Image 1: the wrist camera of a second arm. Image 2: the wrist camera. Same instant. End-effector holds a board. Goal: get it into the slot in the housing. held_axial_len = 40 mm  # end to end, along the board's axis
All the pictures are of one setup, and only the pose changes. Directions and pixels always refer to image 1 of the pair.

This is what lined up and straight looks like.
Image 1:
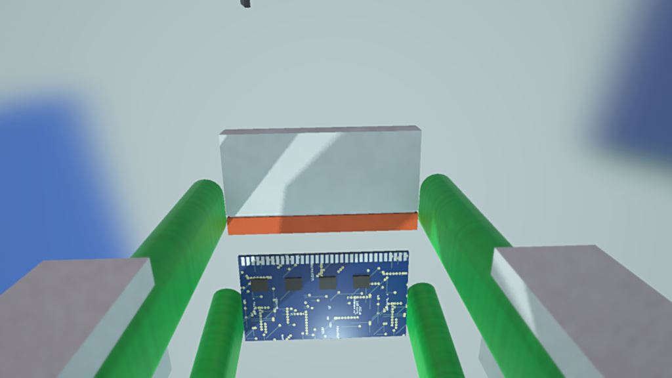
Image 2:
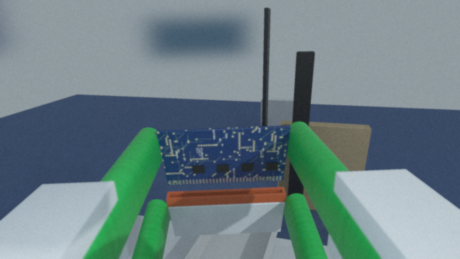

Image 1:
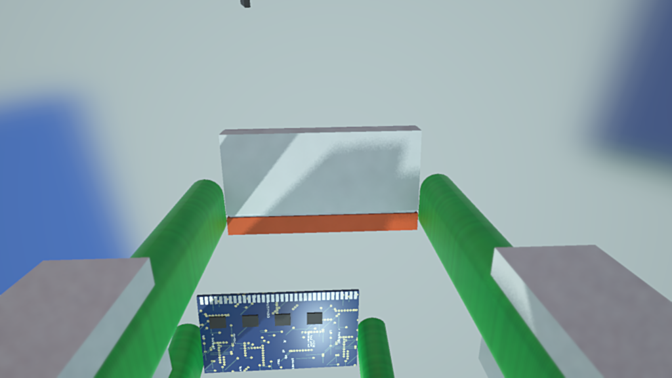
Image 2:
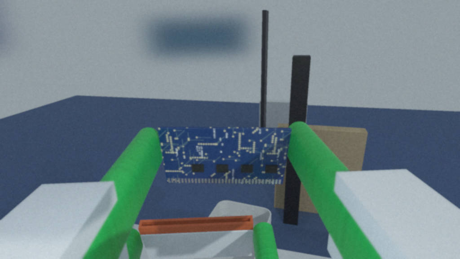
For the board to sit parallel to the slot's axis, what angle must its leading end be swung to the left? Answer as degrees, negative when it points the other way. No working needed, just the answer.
1.3
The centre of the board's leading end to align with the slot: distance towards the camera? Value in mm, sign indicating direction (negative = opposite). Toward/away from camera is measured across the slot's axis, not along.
6.2
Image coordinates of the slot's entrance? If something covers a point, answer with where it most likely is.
(323,229)

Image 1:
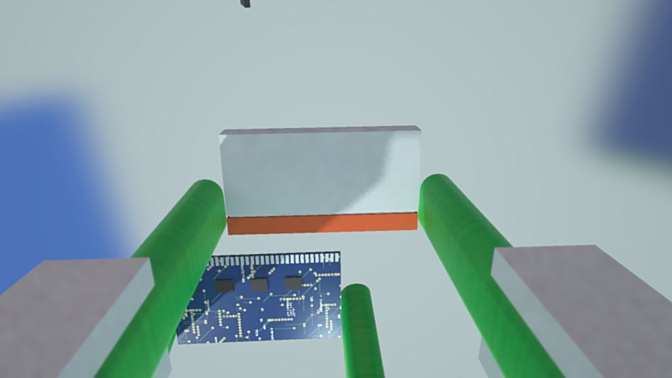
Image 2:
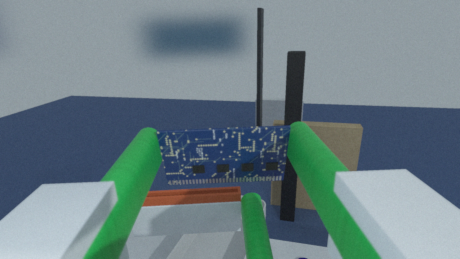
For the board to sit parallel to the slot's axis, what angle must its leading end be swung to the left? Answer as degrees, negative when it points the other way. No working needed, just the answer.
0.0
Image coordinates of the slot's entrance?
(323,229)
